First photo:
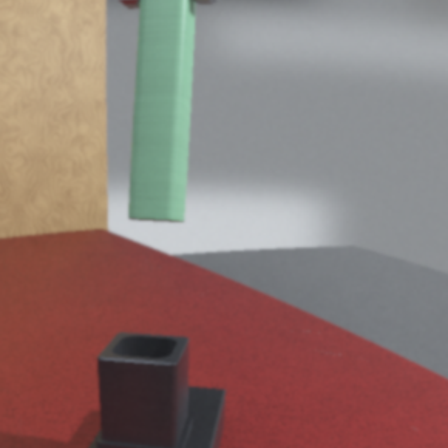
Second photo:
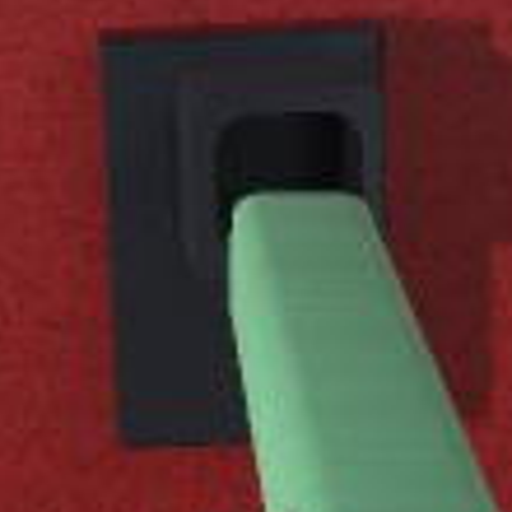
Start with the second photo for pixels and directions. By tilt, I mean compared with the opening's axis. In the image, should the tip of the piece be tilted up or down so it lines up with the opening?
down
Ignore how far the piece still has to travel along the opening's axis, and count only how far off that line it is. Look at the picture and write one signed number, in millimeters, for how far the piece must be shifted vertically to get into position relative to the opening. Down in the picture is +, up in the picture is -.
-1.6 mm
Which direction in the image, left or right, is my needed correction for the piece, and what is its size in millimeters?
Right, 4.1 mm
